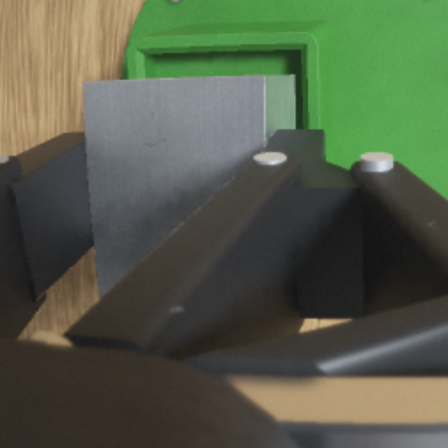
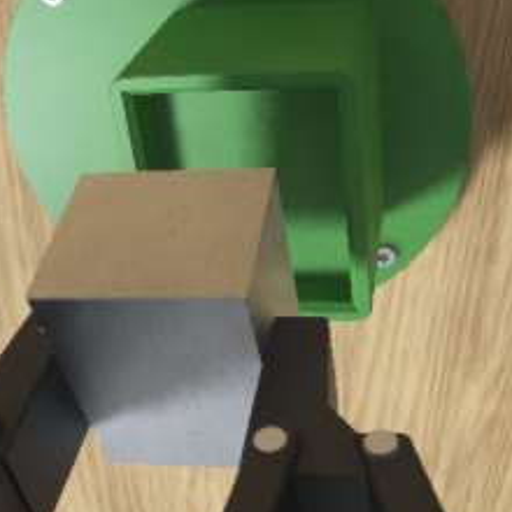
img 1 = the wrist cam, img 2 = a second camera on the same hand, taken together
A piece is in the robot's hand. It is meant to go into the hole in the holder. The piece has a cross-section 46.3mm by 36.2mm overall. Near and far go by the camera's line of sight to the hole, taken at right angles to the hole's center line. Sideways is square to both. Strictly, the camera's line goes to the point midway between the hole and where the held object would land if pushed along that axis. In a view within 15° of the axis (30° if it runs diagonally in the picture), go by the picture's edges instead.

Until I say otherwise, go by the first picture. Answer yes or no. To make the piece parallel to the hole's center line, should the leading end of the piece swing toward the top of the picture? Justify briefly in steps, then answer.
Leading end at (220, 177)
30 mm back along its center line: (175, 203)
If it were straight, that would be at (180, 225)
The difference has a component of 22.0 px toward the top of the picture
At about 5.04 px/mm, that's 22.0 / 5.04 = 4.4 mm
Its rear end leans asin(4.4 / 30) = 8° that way, so its leading end points toward the bottom of the picture
So: yes
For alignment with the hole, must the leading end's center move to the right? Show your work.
Leading end at (220, 177), hole at (223, 152)
Gap along the axis ≈ 20.9 mm
Pushed straight in, it lands at (240, 152)
Its miss has a component of 17.1 px to the right
Scale that way ≈ 3.65 px/mm
Offset = 17.1 / 3.65 = 4.7 mm
So: no
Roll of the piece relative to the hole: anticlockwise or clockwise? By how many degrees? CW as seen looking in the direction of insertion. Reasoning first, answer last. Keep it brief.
Across its leading end, its midline runs from (217, 76) to (225, 273)
Matched to the hole, that would run from (217, 76) to (225, 273)
So it's rolled about 0°
So: 0°
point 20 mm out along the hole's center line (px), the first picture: (202, 175)
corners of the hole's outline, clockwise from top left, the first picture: (141, 55), (300, 50), (307, 245), (160, 242)
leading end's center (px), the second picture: (200, 265)
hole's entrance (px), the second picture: (245, 208)
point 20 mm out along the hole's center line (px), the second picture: (224, 263)
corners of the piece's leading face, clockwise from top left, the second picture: (82, 172), (275, 166), (306, 344), (143, 342)
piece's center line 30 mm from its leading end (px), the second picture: (168, 388)
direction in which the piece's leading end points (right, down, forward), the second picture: [-0.02, -0.68, 0.74]
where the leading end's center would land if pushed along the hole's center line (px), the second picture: (223, 207)
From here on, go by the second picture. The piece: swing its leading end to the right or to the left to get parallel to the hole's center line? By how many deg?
right, 5°
